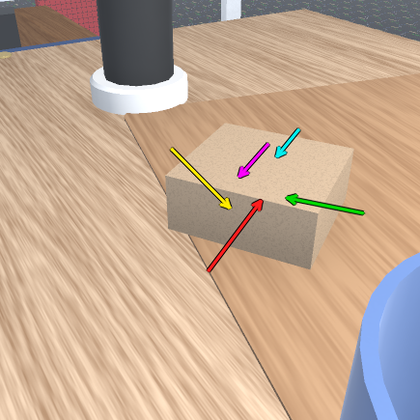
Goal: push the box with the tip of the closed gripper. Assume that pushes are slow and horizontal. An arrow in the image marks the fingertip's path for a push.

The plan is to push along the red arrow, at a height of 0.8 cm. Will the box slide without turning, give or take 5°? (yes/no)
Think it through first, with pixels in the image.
The push goes from (208, 270) to (260, 201).
In the image, it goes mostly up.
The center of mass is at (262, 187). Projected to the push's height, it's at (261, 201).
The push's line passes through the center of mass.
Pushing up, through the center of mass, slides it with almost no turn.
Answer: yes
